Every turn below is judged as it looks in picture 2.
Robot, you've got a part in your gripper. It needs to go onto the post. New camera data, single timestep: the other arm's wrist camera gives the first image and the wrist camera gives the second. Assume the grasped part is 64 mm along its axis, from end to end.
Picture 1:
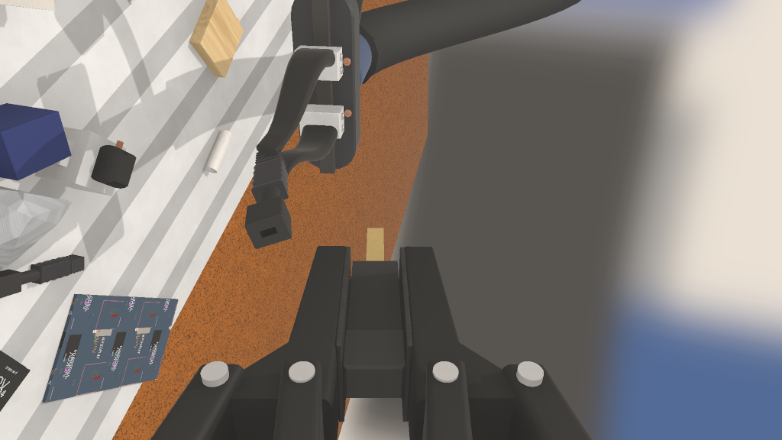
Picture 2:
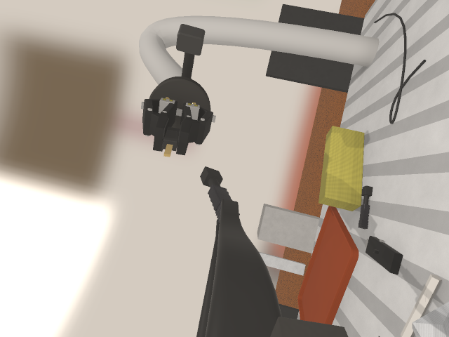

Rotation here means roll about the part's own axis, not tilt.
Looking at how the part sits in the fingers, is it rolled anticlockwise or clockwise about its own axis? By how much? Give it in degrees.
Clockwise, 15 deg

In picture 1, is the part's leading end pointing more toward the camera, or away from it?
Toward
